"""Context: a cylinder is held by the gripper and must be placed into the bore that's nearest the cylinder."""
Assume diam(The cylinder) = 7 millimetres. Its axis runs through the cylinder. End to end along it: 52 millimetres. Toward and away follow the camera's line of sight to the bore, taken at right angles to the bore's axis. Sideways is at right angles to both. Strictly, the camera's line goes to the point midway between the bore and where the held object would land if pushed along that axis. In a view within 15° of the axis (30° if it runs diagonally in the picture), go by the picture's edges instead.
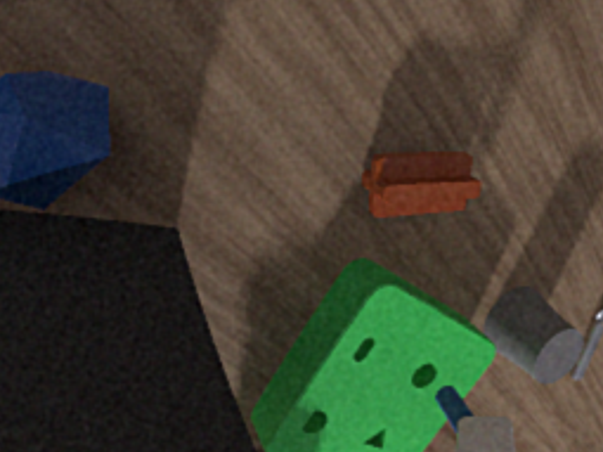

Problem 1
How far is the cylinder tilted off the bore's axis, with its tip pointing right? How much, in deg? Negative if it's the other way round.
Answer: 5
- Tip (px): [446, 395]
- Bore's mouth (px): [424, 375]
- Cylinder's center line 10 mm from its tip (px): [457, 412]
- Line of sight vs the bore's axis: 48 deg
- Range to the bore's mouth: 16.8 cm
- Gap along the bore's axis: 11.5 mm
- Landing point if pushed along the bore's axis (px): [427, 374]
